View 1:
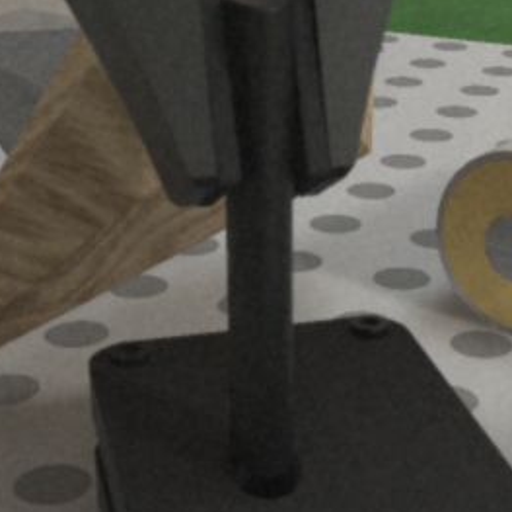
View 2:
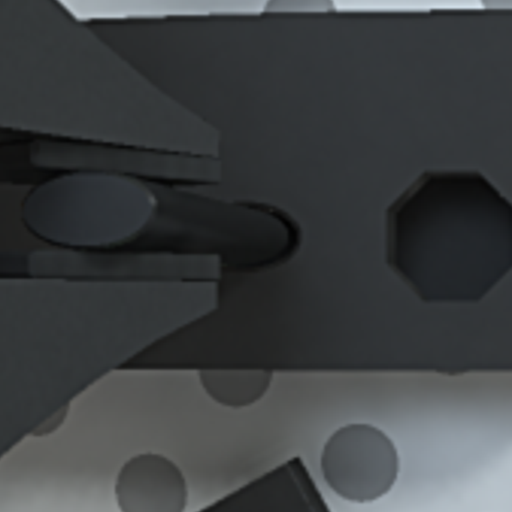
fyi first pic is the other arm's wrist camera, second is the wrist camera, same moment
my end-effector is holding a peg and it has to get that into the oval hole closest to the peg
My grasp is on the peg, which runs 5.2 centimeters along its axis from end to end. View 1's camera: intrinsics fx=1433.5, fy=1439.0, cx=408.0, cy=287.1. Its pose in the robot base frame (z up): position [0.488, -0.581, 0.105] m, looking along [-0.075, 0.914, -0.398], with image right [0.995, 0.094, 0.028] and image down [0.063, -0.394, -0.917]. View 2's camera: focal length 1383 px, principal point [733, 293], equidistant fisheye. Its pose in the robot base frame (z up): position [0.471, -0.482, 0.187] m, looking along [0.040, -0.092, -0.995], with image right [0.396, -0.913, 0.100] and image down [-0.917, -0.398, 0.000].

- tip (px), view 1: [261, 451]
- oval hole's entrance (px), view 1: [262, 465]
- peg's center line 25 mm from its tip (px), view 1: [259, 247]
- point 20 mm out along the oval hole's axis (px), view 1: [259, 306]
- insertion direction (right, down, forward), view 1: [-0.03, 0.92, 0.40]
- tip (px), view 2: [238, 236]
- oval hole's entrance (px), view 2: [243, 237]
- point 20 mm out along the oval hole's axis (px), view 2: [198, 229]
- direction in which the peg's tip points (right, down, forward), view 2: [-0.10, 0.00, 0.99]
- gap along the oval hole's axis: 1.8 mm
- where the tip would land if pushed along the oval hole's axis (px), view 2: [241, 237]
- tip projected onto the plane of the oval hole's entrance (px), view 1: [261, 464]

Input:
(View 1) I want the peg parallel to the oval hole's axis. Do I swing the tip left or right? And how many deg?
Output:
0°

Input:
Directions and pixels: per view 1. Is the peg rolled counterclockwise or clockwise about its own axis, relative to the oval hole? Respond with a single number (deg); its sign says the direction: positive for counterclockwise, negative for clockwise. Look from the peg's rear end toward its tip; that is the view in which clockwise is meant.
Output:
0

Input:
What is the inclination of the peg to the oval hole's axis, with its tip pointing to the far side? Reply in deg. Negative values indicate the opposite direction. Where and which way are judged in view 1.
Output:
0

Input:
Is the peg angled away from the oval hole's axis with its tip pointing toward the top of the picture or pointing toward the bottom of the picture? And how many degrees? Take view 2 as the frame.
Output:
0°

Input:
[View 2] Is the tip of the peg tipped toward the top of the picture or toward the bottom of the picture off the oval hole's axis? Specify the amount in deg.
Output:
0°
